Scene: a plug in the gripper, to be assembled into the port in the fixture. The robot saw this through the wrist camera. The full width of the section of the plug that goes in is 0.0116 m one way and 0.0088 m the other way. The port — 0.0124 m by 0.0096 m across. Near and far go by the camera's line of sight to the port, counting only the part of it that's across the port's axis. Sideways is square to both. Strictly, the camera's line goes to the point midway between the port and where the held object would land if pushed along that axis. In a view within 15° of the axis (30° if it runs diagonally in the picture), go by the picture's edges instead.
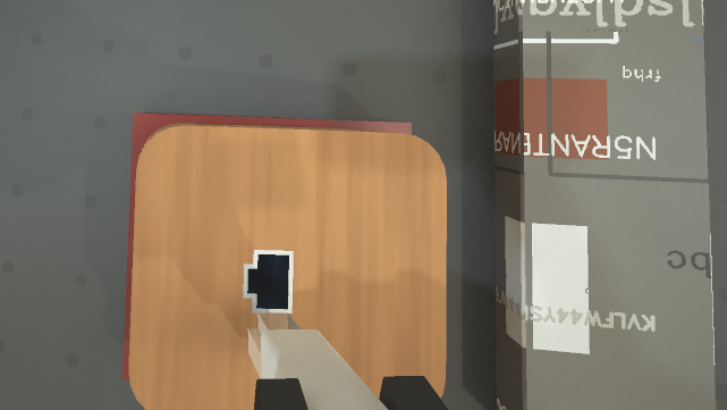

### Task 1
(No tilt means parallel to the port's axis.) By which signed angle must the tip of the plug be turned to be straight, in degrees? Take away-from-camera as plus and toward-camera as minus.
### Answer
-4°

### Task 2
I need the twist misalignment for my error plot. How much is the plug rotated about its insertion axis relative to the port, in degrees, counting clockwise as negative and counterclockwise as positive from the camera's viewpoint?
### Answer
2°

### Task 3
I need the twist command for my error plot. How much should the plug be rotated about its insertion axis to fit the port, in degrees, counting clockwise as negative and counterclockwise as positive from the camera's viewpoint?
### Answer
-2°

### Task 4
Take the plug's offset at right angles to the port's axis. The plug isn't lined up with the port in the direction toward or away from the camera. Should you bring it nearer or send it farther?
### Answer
Nearer

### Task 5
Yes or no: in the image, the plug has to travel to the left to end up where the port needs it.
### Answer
No

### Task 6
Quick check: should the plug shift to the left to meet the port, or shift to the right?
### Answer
It should shift to the right.
